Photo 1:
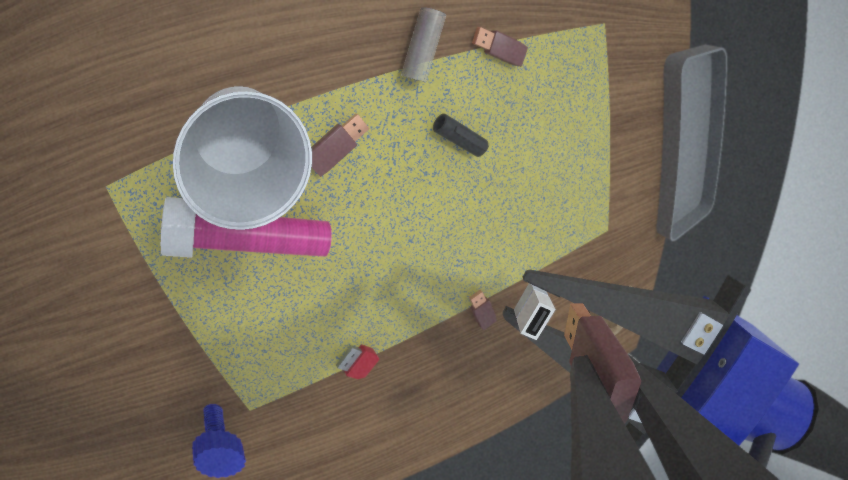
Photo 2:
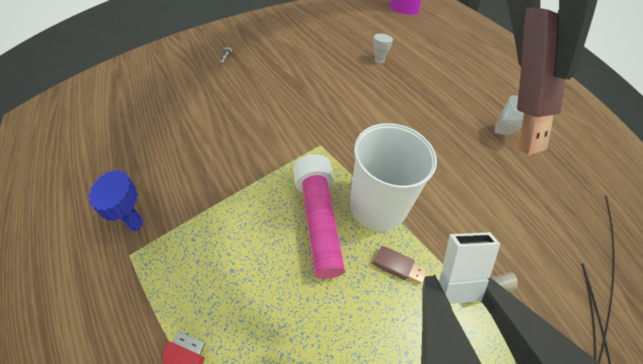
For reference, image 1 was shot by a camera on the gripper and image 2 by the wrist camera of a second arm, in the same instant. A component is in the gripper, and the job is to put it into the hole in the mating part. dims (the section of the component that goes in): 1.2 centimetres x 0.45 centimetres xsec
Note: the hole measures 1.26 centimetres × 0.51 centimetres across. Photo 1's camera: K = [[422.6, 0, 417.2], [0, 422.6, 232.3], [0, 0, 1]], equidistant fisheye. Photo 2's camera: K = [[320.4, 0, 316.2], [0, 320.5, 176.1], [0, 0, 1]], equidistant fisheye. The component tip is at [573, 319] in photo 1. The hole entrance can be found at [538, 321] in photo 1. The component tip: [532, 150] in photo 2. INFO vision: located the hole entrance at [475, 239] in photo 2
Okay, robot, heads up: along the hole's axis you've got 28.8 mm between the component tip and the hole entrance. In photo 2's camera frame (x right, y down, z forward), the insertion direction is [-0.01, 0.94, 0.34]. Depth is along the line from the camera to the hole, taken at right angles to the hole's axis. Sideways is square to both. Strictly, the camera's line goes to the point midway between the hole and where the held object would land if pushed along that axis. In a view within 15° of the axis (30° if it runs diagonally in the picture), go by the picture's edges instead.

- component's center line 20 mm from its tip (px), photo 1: [594, 355]
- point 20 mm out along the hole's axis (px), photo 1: [547, 346]
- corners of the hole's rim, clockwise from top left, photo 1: [540, 305], [551, 310], [535, 336], [524, 332]
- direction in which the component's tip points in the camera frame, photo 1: [0.02, -0.33, 0.94]
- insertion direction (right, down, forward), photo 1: [0.09, -0.25, 0.96]
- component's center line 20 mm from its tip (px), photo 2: [543, 85]
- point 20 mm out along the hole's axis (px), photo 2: [488, 178]
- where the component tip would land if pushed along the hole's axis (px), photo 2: [513, 234]
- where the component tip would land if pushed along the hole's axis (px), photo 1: [554, 286]
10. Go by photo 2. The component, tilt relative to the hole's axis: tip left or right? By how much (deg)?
1° left
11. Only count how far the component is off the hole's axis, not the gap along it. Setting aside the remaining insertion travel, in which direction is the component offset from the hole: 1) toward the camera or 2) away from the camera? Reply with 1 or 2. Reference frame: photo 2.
2
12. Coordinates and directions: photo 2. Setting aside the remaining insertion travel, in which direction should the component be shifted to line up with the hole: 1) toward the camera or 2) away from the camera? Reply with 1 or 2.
1
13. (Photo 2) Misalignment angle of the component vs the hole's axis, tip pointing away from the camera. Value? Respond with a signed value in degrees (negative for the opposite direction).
6
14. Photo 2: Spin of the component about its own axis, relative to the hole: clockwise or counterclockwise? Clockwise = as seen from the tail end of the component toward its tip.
counterclockwise
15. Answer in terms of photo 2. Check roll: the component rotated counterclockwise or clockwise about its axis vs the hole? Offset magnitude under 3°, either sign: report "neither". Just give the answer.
counterclockwise
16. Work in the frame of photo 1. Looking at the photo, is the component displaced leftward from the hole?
No
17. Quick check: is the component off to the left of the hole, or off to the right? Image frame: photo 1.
It's off to the right.
